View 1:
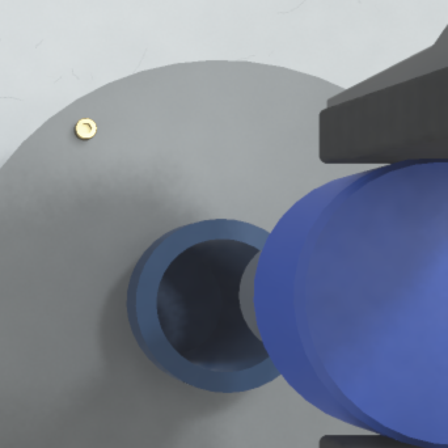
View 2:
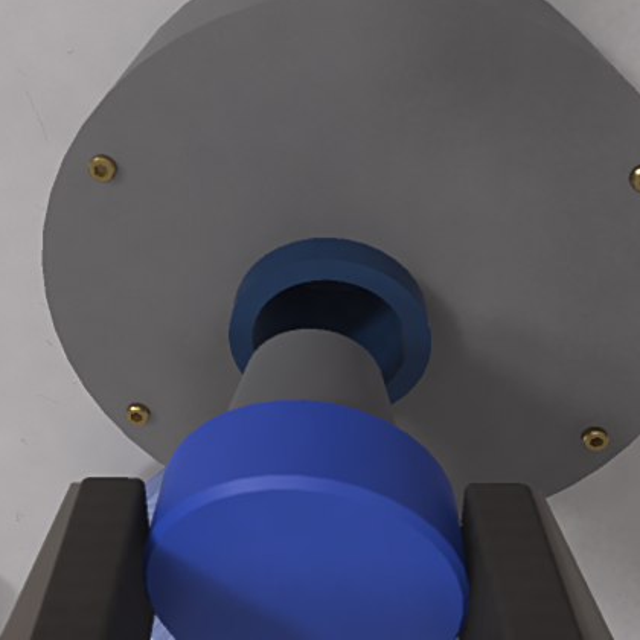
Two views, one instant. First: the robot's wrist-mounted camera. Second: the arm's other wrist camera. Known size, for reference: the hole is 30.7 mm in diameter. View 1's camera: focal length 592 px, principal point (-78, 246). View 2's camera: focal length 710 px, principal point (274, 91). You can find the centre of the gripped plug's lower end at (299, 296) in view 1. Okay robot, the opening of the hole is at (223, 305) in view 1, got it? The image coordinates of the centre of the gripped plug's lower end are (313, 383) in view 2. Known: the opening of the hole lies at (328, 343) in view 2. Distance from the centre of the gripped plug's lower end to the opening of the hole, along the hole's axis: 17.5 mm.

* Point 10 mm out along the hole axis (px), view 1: (245, 306)
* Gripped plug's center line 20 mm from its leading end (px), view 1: (370, 299)
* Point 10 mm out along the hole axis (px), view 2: (327, 381)
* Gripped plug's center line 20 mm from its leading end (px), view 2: (307, 488)
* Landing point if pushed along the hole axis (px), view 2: (317, 314)
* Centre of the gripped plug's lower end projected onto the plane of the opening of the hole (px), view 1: (254, 295)
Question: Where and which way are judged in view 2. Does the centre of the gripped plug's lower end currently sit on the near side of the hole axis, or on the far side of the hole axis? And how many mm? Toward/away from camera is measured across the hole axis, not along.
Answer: 6.9 mm to the near side
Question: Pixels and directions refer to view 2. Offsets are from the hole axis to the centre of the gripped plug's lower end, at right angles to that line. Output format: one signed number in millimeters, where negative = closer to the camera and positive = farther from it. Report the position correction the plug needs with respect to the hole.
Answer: 6.9
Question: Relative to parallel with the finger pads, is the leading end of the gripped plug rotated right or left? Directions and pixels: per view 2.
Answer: Right
